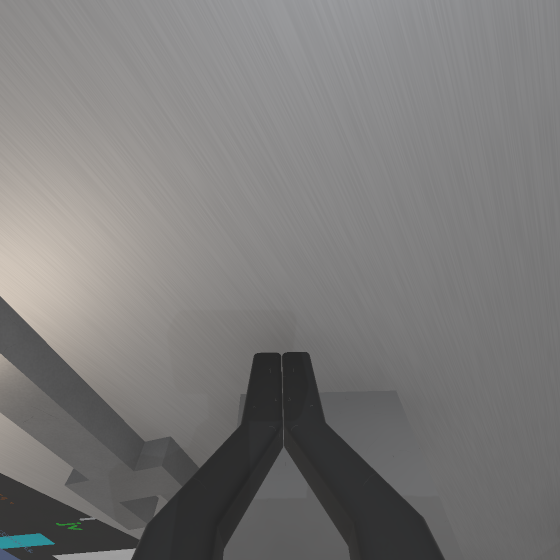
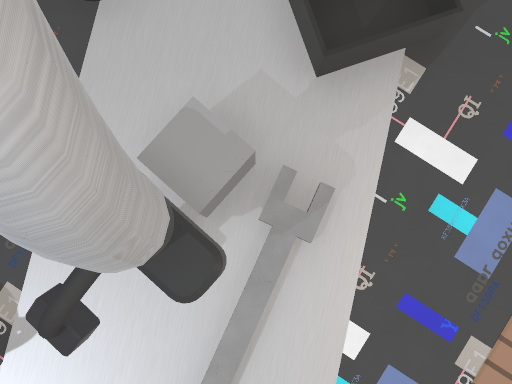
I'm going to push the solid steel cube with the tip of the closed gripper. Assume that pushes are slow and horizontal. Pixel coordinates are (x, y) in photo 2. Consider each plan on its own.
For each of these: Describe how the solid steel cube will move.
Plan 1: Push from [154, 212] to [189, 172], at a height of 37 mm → It slides along with almost no turn.
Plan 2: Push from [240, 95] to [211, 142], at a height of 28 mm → It slides along with almost no turn.
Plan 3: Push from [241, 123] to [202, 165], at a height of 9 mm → It slides along with almost no turn.
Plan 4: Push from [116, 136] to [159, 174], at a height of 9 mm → It slides, and turns counterclockwise by about 35° (seen from above).
